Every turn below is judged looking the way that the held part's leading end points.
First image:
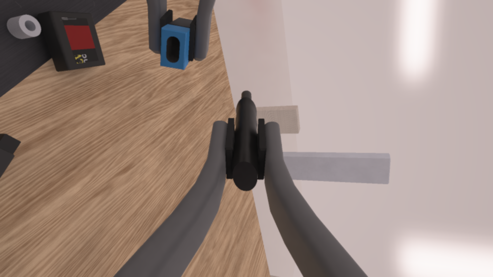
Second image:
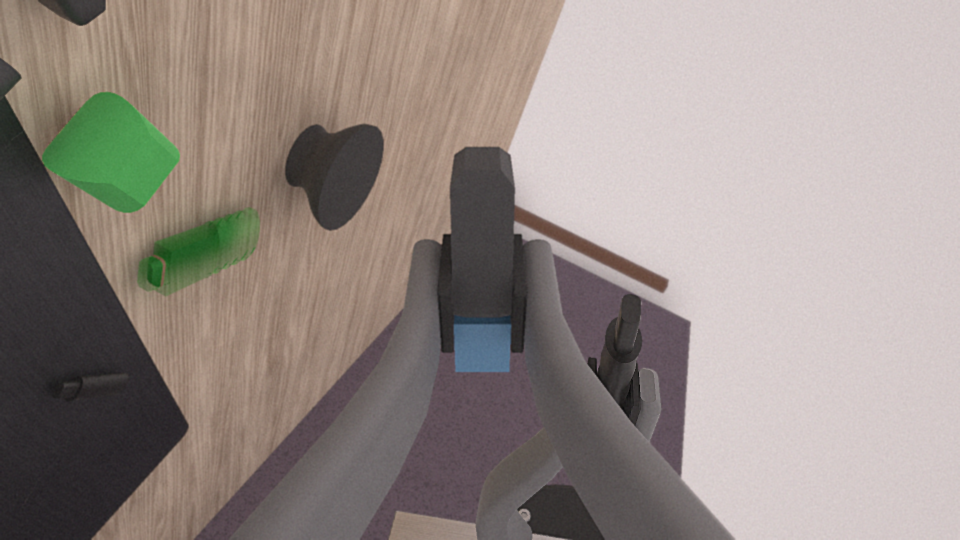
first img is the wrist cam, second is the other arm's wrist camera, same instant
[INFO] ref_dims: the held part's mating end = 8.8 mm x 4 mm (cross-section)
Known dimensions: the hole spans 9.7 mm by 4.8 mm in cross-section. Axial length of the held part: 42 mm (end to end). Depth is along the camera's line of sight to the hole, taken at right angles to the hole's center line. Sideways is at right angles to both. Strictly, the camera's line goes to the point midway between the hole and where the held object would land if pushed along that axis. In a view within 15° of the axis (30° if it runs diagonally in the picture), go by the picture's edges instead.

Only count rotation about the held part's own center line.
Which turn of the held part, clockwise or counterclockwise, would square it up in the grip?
Clockwise
